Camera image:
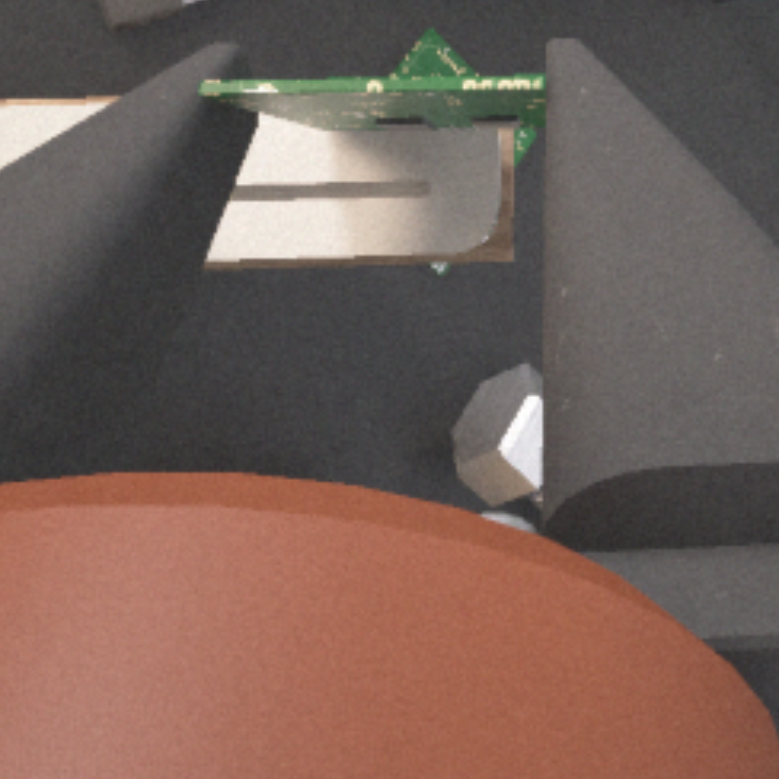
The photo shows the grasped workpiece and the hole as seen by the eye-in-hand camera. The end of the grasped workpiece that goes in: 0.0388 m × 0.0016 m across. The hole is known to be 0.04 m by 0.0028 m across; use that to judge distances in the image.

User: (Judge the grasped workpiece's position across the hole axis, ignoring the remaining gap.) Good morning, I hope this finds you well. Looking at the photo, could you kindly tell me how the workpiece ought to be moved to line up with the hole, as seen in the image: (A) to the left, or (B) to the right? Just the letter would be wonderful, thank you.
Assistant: A

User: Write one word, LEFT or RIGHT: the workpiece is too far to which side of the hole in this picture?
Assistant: RIGHT

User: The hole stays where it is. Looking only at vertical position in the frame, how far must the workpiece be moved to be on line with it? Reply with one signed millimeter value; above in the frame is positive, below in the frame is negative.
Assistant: -11.2 mm

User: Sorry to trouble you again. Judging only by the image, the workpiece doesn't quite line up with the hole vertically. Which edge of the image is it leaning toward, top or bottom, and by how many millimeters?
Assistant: Top, 11.2 mm

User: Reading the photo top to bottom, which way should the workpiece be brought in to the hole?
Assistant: Toward the bottom
